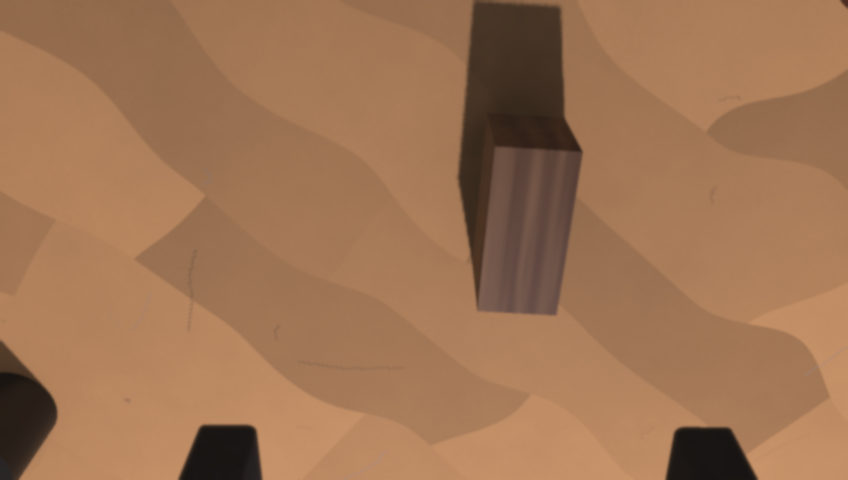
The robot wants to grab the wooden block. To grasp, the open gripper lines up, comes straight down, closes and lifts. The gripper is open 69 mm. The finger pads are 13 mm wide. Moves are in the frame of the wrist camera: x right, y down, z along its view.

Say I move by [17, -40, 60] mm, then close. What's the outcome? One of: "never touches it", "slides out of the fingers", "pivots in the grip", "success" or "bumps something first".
success
